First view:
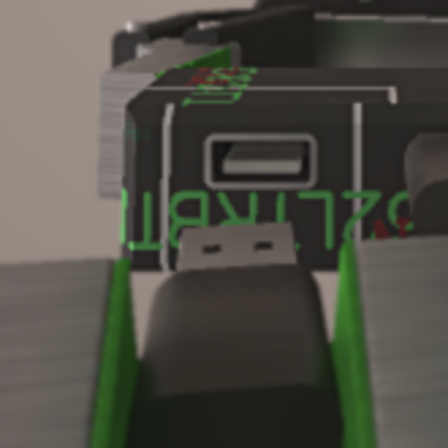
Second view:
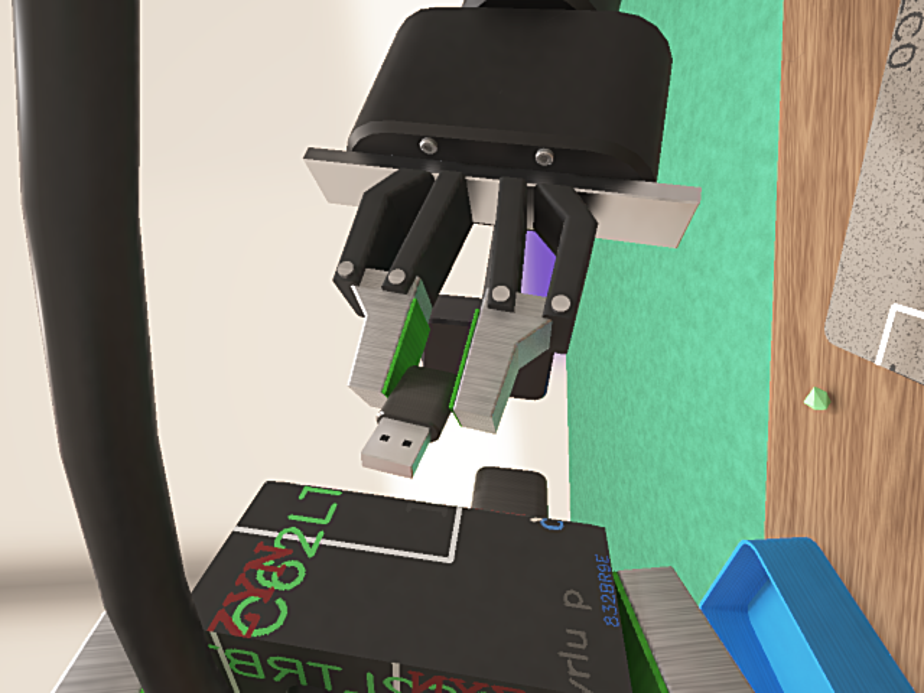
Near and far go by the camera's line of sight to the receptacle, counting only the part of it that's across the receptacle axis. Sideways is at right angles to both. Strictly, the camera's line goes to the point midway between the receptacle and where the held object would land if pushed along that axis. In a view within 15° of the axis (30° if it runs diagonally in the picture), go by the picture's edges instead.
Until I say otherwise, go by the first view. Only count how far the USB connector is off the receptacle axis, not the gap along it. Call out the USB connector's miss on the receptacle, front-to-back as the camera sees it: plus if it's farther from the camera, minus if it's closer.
+4.9 mm
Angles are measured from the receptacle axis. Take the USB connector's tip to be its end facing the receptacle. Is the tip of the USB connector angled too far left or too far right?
Too far left
